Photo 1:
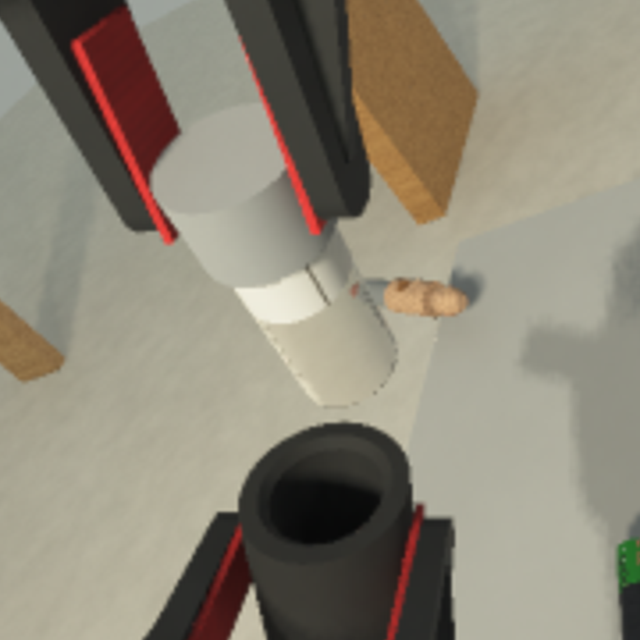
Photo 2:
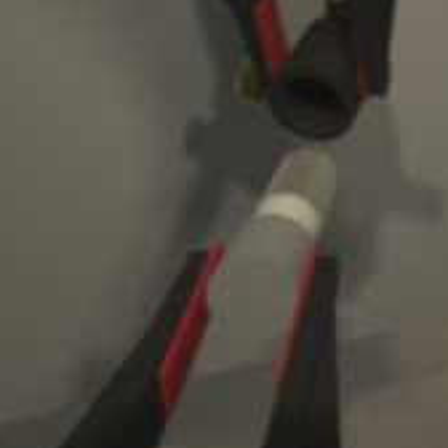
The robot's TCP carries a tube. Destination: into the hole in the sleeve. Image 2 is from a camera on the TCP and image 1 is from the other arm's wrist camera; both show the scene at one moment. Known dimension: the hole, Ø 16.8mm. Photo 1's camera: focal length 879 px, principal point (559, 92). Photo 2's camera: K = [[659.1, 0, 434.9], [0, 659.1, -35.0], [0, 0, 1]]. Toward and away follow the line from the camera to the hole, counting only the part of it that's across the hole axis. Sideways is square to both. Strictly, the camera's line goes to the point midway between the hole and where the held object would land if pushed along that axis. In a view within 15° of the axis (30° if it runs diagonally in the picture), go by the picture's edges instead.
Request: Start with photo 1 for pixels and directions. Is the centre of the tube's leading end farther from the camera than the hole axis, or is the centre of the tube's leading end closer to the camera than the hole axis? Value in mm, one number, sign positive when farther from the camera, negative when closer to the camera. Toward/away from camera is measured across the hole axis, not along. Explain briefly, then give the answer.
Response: Photo 1: leading end at (351, 365), hole at (325, 487)
Photo 2: leading end at (309, 173), hole at (310, 105)
Let g be the gap along the axis, d the offset away from photo 1's camera, and s the offset to the right in photo 1
s ≈ 6.4 mm
In photo 1 it looks 17.0 mm out along the axis: 0.66 g + 0.75 d - 0.02 s = 17.0
In photo 2 it looks 8.8 mm across the axis (right is positive): 0.78 d - 0.63 s = 8.8
Solving: g = 7.3 mm, d = 16.5 mm
=> +16.5
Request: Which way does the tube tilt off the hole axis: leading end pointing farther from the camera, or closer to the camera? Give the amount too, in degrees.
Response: farther, 12 degrees
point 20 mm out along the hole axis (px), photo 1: (309, 386)
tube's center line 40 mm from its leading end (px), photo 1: (256, 206)
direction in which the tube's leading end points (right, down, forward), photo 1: [0.16, 0.73, 0.66]
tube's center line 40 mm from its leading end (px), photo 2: (267, 267)
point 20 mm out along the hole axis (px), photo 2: (281, 157)
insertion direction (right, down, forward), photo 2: [0.19, -0.45, 0.88]
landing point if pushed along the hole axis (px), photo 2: (317, 155)
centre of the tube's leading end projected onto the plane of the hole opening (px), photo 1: (356, 397)
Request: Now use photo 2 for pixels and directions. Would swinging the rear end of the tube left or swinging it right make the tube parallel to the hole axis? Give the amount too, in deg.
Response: left, 1 degree
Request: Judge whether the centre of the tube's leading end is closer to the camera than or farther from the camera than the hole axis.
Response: farther
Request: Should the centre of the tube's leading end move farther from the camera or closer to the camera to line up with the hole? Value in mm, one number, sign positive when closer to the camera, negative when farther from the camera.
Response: +15.7
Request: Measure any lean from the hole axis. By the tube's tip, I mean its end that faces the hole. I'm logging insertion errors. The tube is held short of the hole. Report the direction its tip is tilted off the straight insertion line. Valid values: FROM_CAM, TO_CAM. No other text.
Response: FROM_CAM
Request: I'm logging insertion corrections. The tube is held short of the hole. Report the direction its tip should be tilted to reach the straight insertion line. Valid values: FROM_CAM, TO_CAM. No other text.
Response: TO_CAM
